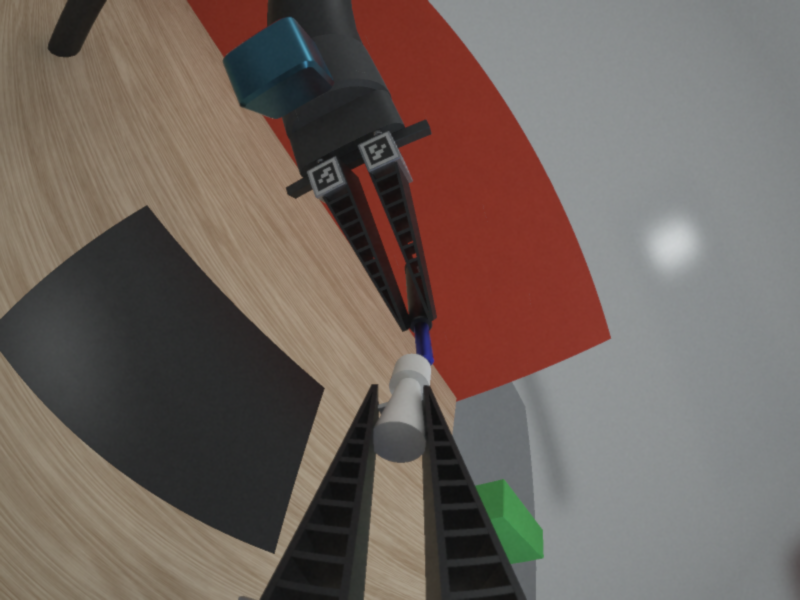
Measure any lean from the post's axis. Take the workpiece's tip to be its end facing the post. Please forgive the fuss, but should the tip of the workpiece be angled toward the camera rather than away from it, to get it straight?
Yes
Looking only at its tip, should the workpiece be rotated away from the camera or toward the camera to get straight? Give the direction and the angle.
Toward the camera, 17°
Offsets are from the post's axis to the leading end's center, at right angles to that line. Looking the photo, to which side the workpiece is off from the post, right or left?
Left
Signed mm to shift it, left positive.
-6 mm
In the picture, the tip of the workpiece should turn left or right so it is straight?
left
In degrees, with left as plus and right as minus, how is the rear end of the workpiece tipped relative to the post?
+7°
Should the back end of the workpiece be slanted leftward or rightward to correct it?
It should be slanted rightward.
